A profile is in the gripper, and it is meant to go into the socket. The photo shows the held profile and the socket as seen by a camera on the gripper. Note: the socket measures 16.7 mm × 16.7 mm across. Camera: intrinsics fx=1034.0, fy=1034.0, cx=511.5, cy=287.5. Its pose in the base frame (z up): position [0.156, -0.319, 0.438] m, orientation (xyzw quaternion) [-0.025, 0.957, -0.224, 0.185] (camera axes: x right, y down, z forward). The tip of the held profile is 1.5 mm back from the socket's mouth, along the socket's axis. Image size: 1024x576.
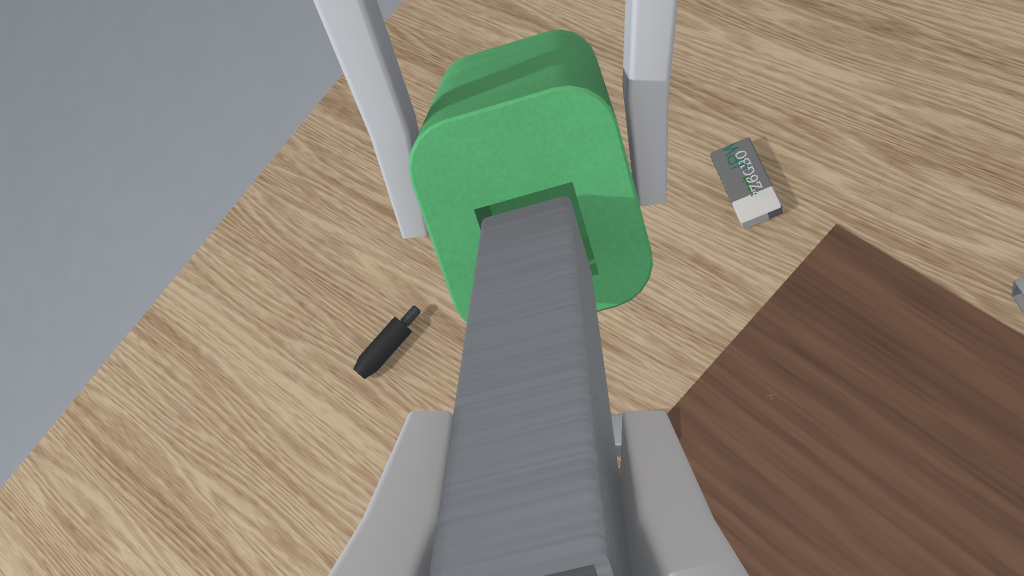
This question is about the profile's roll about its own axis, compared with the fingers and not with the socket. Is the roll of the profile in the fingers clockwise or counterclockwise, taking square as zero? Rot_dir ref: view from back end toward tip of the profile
counterclockwise
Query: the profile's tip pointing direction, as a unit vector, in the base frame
[0.30, -0.73, -0.61]
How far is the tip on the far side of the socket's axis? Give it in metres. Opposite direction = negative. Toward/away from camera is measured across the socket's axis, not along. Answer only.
0.0006
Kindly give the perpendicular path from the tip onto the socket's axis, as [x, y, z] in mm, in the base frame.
[-0.1, -0.4, 0.4]
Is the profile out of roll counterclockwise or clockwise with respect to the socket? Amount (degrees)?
0 degrees
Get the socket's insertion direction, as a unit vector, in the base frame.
[0.31, -0.73, -0.61]
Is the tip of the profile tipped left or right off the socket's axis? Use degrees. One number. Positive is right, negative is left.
0
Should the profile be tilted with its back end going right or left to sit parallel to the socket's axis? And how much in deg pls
0 degrees
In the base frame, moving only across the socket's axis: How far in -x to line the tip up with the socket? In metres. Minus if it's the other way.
0.0001
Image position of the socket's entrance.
(537, 242)
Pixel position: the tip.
(537, 248)
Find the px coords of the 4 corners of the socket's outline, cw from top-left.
(473, 209), (572, 181), (599, 274), (503, 300)
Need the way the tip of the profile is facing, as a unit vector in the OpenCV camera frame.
[0.02, -0.38, 0.93]
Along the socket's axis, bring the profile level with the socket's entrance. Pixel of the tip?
(537, 245)
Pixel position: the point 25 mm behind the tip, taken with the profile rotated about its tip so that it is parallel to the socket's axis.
(537, 309)
